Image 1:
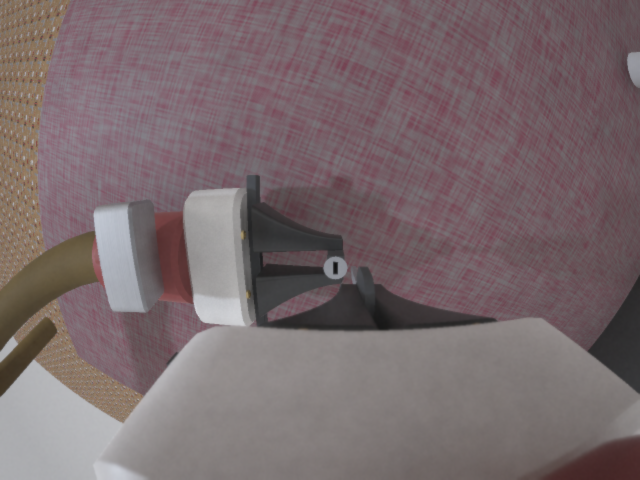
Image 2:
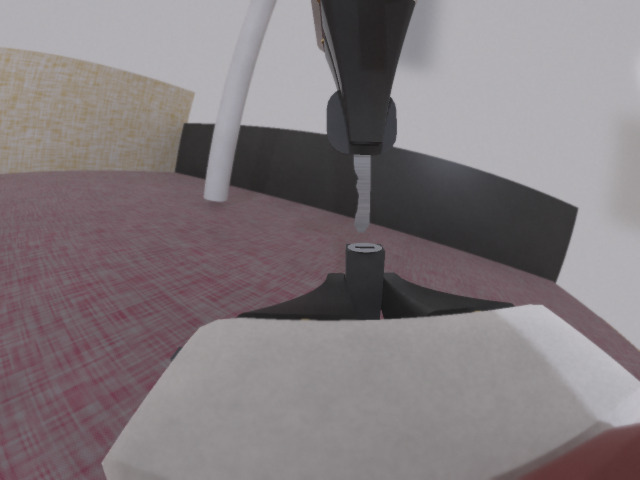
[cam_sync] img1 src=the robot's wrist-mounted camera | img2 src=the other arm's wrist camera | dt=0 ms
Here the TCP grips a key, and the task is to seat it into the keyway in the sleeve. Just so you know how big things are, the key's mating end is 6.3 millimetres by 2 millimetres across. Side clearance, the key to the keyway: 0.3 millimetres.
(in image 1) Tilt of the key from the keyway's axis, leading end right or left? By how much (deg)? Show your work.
Leading end at [353, 269]
20 mm back along its center line: [357, 283]
If it were straight, that would be at [357, 283]
The difference has a component of 0.0 px right
At about 2.31 px/mm, that's 0.0 / 2.31 = 0.0 mm
Its tail end leans asin(0.0 / 20) = 0° that way
So: 0 degrees
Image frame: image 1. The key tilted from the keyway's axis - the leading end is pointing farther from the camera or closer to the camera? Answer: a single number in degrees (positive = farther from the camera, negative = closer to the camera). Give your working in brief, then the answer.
Leading end at [353, 269]
20 mm back along its center line: [357, 283]
If it were straight, that would be at [357, 283]
The difference has a component of 0.0 px closer to the camera
At about 2.13 px/mm, that's 0.0 / 2.13 = 0.0 mm
Its tail end leans asin(0.0 / 20) = 0° that way
So: 0
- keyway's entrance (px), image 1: [335, 268]
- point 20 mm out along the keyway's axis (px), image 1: [336, 281]
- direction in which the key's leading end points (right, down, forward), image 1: [0.00, -0.20, 0.98]
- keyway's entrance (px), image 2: [364, 247]
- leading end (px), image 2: [360, 232]
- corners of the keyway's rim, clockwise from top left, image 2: [354, 246], [373, 246], [374, 248], [355, 248]
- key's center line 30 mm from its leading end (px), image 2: [361, 153]
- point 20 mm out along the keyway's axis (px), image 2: [366, 190]
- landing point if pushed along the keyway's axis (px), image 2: [360, 241]
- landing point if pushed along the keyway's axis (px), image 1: [352, 267]
